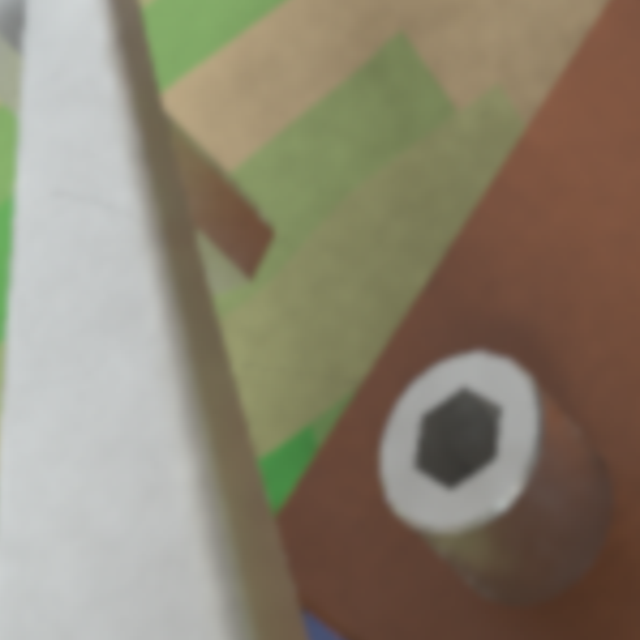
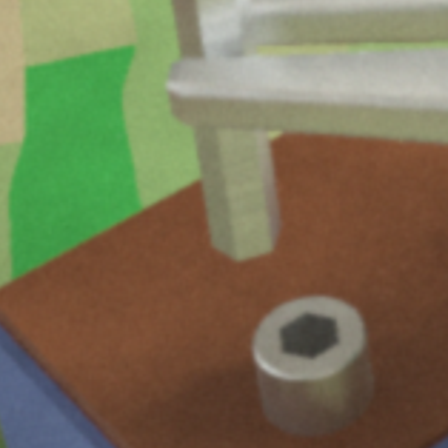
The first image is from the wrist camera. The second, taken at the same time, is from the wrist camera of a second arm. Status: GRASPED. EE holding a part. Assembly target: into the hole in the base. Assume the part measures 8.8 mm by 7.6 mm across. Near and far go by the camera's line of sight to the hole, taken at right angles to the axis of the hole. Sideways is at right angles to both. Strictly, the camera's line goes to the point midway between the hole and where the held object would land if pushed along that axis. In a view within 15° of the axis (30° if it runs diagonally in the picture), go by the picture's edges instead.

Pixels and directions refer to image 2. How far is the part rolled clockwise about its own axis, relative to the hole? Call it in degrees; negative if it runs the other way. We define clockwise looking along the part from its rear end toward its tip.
19
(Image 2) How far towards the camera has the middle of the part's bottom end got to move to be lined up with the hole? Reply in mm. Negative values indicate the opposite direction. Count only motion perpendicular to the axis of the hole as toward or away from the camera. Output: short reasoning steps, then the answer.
Image 2: tip at [247, 239], hole at [309, 335]
Image 1: tip at [234, 253], hole at [457, 437]
Let g be the gap along the axis, d the offset away from image 2's camera, and s the offset to the right in image 2
s ≈ -5.9 mm
In image 2 it looks 13.1 mm out along the axis: 0.7 g + 0.72 d + 0.01 s = 13.1
In image 1 it looks -2.5 mm across the axis (right is positive): 0.96 d - 0.3 s = -2.5
Solving: g = 23.4 mm, d = -4.4 mm
Answer: -4.4
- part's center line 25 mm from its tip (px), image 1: [45, 65]
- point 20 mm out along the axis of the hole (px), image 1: [322, 298]
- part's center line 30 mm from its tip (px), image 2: [218, 52]
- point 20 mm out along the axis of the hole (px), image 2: [293, 227]
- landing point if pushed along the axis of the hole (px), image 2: [268, 367]
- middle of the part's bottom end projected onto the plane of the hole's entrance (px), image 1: [392, 412]
